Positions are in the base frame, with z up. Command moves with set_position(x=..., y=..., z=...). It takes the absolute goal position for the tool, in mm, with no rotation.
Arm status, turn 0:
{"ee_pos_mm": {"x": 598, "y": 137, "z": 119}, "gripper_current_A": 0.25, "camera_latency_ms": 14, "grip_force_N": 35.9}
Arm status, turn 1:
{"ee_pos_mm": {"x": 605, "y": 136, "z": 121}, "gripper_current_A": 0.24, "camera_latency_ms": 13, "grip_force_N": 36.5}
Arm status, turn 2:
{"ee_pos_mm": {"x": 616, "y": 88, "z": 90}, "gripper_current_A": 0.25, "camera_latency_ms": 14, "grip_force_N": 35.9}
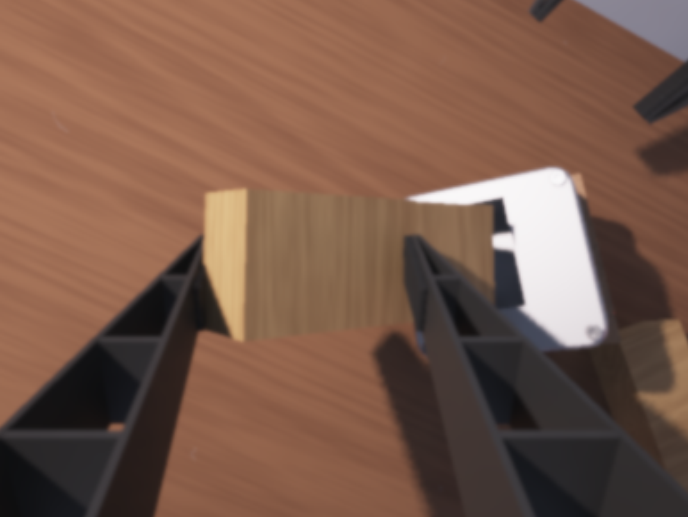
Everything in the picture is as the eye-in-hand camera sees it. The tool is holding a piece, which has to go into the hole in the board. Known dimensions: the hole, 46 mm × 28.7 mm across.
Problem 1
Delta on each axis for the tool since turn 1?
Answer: {"x": 11, "y": -48, "z": -31}
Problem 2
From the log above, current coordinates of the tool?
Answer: {"x": 616, "y": 88, "z": 90}
